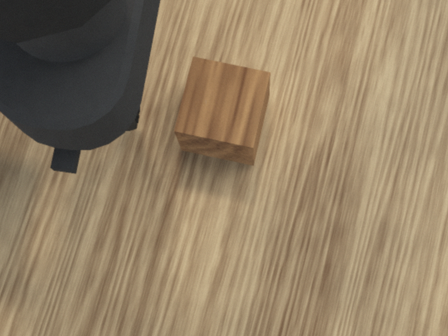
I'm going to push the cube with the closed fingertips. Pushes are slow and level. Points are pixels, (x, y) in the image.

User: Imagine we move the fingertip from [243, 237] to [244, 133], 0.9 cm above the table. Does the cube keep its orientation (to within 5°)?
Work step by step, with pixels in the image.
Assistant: In the image, it goes mostly up.
The center of mass is at [224, 112]. Projected to the push's height, it's at [225, 118].
The push's line passes right of the center of mass.
Pushing up, right of the center of mass, turns it counterclockwise.
Answer: No
